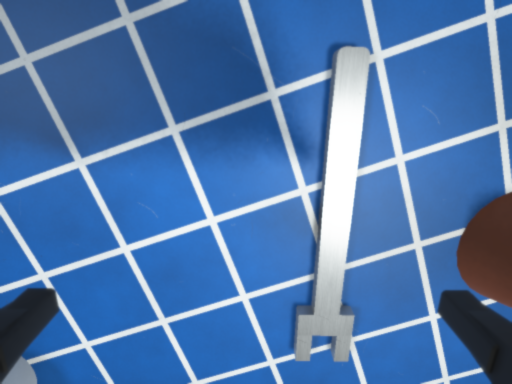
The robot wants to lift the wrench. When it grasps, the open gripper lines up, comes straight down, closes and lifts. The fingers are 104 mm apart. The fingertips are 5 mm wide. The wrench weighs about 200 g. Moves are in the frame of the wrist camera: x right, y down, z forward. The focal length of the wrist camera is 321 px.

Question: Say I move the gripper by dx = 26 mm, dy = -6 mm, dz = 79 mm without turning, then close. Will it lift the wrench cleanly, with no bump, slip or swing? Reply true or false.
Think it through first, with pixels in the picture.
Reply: Open fingertips: (203, 235) and (402, 237)
Their height above the table: 11 mm
Way in: clear.
Between the pads: nothing. They close 2 mm short of it.
Answer: false

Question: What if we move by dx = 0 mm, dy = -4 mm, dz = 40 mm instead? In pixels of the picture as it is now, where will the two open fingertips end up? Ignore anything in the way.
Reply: (120, 256) and (381, 258)

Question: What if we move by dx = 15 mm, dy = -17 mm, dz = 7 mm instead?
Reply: (124, 234) and (473, 236)

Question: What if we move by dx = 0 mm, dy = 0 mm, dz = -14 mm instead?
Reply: (20, 320) and (472, 322)

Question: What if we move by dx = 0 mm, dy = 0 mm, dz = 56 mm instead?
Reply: (136, 257) and (368, 259)

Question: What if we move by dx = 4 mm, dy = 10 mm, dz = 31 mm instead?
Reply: (120, 299) and (401, 301)

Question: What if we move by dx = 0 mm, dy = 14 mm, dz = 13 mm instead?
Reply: (84, 329) and (415, 330)

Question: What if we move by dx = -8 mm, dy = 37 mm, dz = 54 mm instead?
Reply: (116, 343) and (352, 344)
